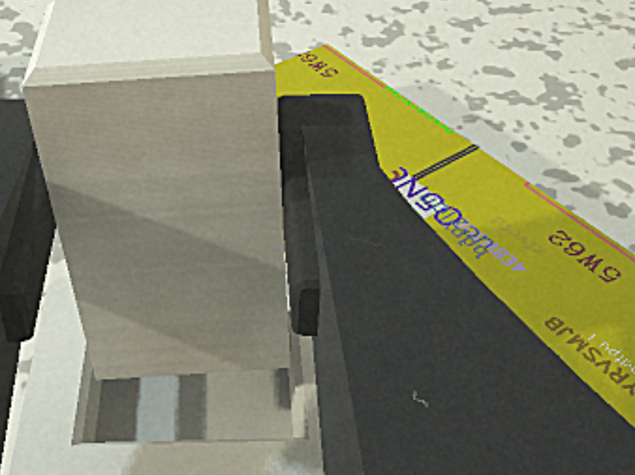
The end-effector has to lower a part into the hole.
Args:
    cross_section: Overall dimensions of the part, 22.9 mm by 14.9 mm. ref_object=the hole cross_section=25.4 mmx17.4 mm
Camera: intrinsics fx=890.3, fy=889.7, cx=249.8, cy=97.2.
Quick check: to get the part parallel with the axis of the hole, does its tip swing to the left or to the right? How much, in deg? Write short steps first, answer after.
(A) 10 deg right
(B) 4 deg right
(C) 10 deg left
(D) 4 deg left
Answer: Tip at [195, 330]
30 mm back along its center line: [168, 141]
If it were straight, that would be at [186, 141]
The difference has a component of 17.9 px to the left
At about 9.56 px/mm, that's 17.9 / 9.56 = 1.9 mm
Its rear end leans asin(1.9 / 30) = 4° that way, so its tip points to the right
Final answer: D
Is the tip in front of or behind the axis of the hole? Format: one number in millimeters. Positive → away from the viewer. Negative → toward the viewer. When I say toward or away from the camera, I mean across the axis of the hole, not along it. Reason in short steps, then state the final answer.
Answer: Tip at [195, 330], hole at [192, 373]
Gap along the axis ≈ 3.9 mm
Pushed straight in, it lands at [196, 350]
Its miss has a component of 22.0 px away from the viewer
Scale that way ≈ 6.53 px/mm
Offset = 22.0 / 6.53 = 3.4 mm
Final answer: 3.4
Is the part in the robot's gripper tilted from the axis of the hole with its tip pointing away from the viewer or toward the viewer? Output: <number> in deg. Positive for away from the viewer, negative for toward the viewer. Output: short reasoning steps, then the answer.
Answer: Tip at [195, 330]
30 mm back along its center line: [168, 141]
If it were straight, that would be at [186, 141]
The difference has a component of 1.7 px away from the viewer
At about 5.89 px/mm, that's 1.7 / 5.89 = 0.3 mm
Its rear end leans asin(0.3 / 30) = 1° that way, so its tip points toward the viewer
Final answer: -1
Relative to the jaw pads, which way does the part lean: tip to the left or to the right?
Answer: Right
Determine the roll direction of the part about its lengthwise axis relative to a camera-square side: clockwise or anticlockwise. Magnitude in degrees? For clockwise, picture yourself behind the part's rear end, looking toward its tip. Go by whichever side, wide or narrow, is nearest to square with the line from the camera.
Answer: Clockwise, 8 deg
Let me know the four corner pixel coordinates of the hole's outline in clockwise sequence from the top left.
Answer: [97, 320], [289, 316], [299, 432], [80, 438]
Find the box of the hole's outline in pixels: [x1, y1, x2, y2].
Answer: [80, 316, 299, 438]
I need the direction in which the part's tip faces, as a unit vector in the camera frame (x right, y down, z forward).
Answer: [0.06, 0.81, 0.58]
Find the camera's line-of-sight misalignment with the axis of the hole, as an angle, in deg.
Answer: 37 deg
